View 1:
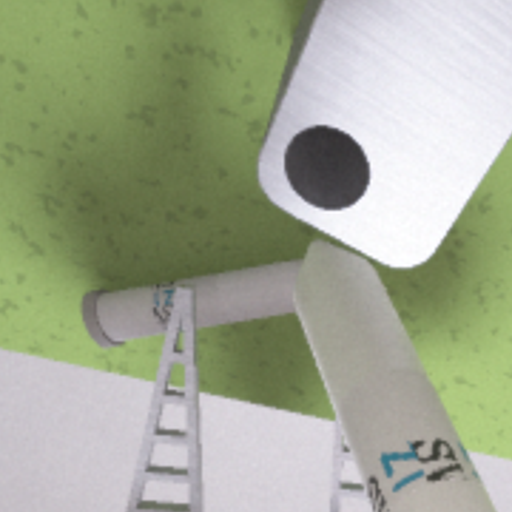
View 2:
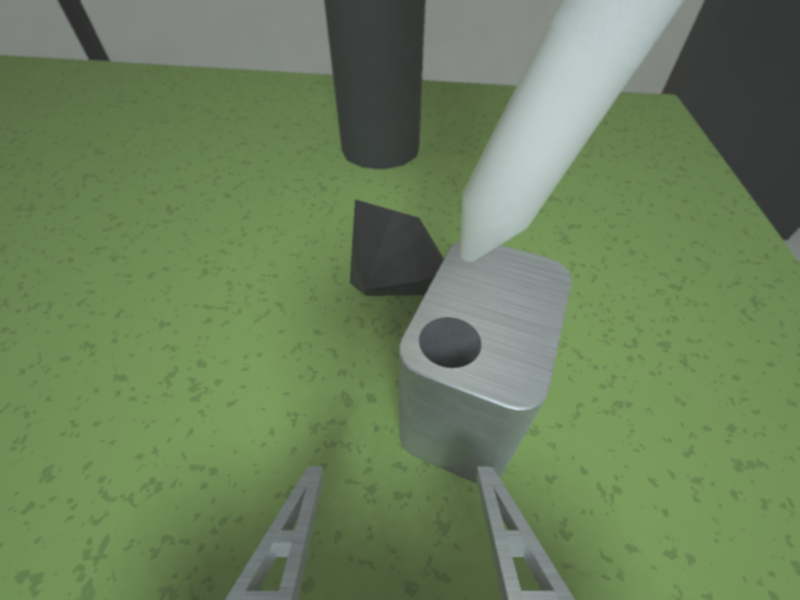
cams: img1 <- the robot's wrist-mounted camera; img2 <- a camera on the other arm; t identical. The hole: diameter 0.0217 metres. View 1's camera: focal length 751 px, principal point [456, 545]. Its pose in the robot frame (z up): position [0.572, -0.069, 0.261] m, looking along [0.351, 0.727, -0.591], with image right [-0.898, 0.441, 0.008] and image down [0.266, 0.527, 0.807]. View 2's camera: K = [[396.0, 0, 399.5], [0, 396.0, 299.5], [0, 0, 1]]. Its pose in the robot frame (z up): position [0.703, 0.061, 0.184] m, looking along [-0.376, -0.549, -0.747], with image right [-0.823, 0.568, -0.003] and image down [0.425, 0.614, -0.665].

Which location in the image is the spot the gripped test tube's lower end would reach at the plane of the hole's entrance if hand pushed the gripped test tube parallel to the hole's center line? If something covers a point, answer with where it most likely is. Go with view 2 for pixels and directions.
[453, 337]
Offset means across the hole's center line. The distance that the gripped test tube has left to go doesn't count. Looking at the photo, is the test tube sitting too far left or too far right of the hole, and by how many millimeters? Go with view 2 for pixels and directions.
Too far right, 1 mm
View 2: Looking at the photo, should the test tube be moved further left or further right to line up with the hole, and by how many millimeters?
Further left, 1 mm
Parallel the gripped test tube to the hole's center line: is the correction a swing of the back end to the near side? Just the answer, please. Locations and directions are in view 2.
yes
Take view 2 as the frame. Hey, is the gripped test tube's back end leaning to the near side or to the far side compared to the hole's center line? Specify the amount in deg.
7° to the far side
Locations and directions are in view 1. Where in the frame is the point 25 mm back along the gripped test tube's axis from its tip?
[347, 316]
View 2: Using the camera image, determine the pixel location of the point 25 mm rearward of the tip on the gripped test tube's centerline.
[513, 178]
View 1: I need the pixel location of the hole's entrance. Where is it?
[327, 170]
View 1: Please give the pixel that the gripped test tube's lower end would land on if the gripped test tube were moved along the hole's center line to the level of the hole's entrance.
[333, 163]
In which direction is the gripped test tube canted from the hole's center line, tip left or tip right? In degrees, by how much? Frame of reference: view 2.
18° left
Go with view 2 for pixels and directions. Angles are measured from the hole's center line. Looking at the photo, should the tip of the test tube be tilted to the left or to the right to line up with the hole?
To the right.
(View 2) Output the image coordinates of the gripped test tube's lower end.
[466, 256]
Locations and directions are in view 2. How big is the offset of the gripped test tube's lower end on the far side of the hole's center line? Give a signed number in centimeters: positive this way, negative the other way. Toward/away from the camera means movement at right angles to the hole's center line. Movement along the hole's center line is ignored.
0.2
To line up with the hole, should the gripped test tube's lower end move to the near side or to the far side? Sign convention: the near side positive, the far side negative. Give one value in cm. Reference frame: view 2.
0.2
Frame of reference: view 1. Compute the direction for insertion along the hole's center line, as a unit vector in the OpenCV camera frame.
[-0.01, -0.81, 0.59]
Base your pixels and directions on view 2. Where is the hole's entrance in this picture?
[450, 341]
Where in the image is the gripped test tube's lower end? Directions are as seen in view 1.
[318, 250]
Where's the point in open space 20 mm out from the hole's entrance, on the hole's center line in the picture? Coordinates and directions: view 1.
[319, 213]
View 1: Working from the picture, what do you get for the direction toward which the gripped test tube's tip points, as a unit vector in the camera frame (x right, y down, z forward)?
[-0.34, -0.76, 0.56]
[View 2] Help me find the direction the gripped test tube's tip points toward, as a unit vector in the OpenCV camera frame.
[-0.33, 0.66, 0.67]
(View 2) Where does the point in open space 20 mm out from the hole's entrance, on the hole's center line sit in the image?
[455, 303]
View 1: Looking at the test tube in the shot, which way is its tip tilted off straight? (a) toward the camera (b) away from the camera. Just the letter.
b
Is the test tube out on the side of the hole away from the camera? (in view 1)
No
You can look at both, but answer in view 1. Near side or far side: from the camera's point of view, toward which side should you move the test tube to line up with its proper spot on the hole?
Far side
